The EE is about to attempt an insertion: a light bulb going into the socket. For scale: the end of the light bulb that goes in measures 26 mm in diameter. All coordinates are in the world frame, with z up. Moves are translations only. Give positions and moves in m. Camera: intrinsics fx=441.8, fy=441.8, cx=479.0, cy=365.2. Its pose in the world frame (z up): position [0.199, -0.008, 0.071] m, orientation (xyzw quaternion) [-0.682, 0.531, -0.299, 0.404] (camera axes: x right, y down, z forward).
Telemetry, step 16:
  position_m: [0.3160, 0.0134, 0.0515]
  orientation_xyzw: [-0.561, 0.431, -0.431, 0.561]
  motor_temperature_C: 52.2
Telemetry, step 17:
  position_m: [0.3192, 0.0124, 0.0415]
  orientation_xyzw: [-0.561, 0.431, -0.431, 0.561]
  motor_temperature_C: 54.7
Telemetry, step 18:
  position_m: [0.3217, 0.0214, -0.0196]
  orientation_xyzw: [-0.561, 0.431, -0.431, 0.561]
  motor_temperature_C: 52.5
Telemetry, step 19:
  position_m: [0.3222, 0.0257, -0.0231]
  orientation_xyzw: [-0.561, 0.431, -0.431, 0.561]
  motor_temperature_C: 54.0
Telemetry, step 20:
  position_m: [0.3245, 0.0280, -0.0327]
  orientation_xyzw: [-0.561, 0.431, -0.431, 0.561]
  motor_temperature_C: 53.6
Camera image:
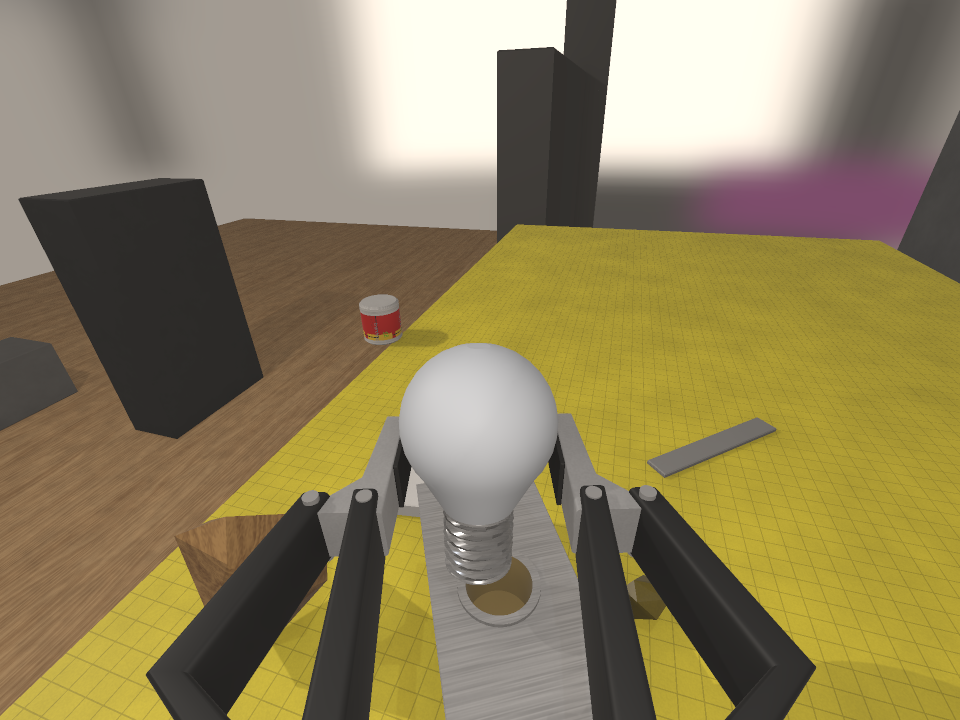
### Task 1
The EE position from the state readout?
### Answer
[0.3245, 0.0280, -0.0327]
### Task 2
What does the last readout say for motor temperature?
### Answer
53.6 C
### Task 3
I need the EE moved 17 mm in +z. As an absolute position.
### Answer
[0.3245, 0.0280, -0.0157]
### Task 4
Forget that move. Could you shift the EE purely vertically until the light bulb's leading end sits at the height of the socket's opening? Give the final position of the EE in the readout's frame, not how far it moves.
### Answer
[0.3245, 0.0280, -0.0525]
